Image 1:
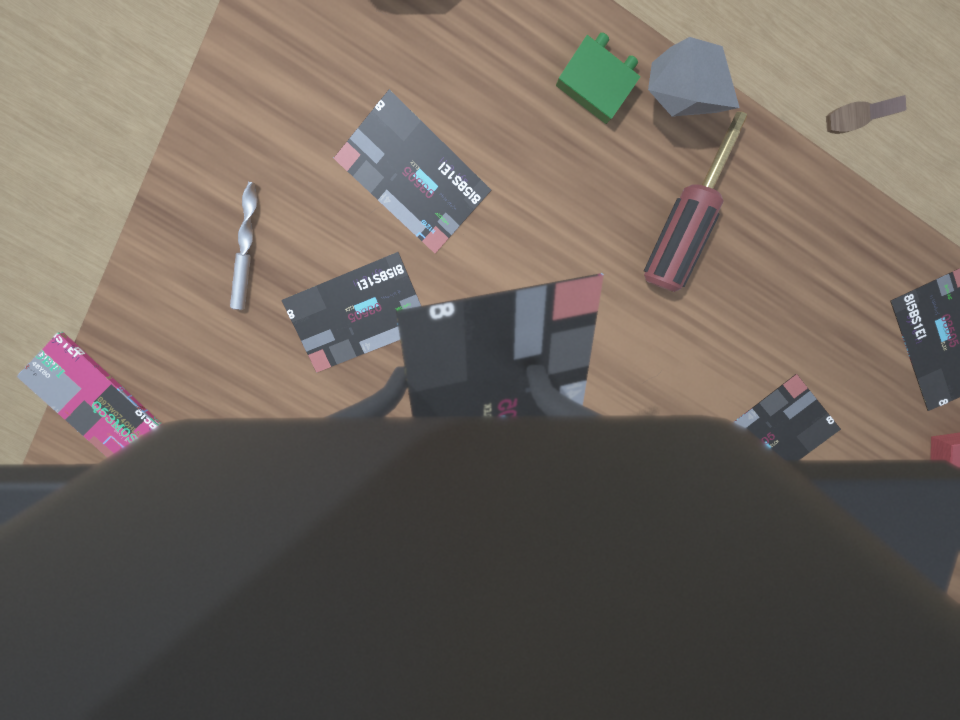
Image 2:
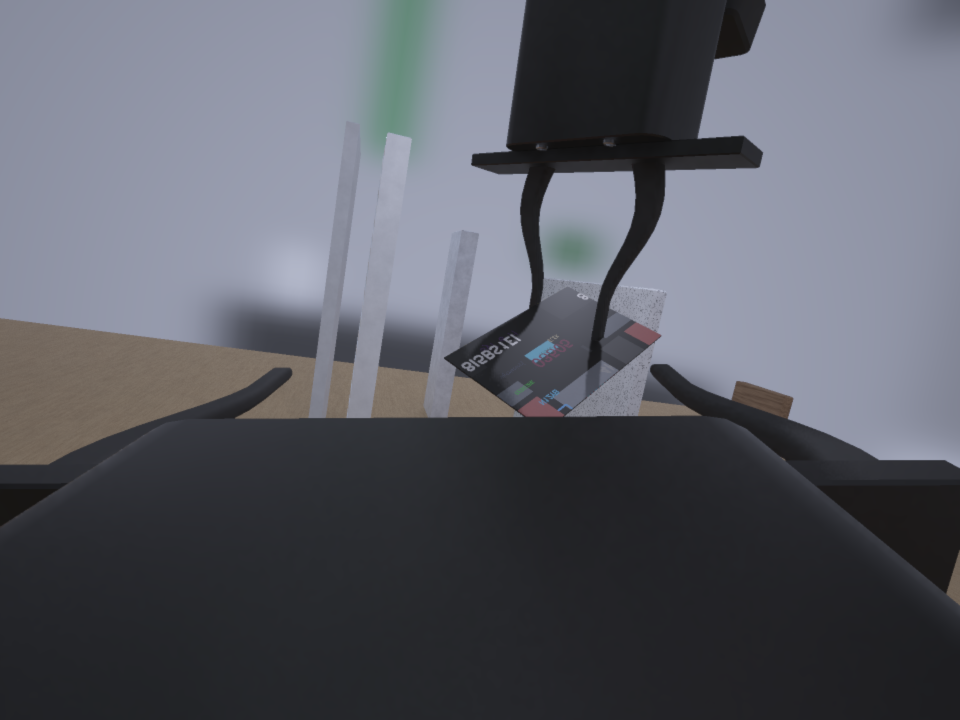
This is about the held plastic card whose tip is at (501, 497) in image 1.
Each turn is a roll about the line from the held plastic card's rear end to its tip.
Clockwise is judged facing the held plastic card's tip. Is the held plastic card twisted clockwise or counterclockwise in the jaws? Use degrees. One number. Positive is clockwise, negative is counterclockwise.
18
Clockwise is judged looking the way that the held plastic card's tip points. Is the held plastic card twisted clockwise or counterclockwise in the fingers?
Counterclockwise
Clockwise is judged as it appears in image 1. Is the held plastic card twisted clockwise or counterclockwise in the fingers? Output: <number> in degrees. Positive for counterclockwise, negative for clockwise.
18
